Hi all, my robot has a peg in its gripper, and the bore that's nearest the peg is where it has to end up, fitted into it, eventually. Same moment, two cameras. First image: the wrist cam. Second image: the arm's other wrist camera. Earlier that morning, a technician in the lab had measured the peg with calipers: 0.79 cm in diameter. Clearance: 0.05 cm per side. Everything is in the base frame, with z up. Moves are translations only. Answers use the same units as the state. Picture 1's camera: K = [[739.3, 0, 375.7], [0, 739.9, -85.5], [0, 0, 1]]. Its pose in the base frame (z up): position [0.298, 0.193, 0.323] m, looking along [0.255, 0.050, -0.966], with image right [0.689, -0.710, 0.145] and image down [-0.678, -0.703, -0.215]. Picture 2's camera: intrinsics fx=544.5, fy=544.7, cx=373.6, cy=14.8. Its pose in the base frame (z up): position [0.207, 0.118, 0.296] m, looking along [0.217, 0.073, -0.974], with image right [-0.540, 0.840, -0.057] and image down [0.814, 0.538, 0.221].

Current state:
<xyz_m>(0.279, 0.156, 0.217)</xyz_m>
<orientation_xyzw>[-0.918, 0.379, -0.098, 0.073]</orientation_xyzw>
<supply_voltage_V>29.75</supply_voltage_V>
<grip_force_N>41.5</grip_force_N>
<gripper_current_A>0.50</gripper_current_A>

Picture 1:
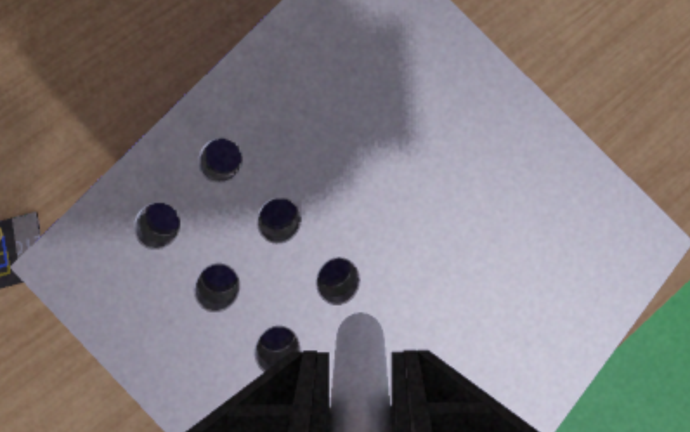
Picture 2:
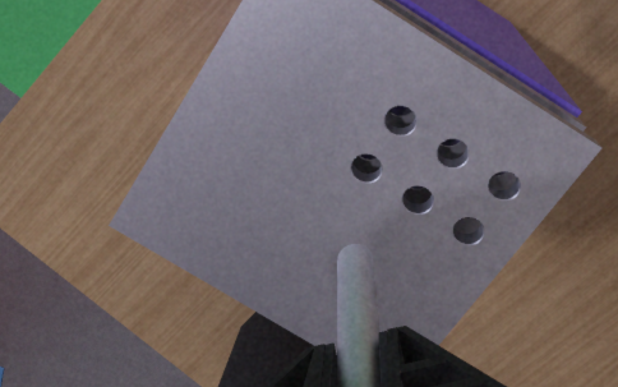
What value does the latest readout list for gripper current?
0.50 A
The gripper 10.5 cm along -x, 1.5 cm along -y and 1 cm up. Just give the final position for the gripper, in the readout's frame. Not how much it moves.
(0.174, 0.141, 0.227)
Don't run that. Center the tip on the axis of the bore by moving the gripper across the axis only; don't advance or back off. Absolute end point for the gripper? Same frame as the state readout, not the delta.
(0.278, 0.155, 0.217)
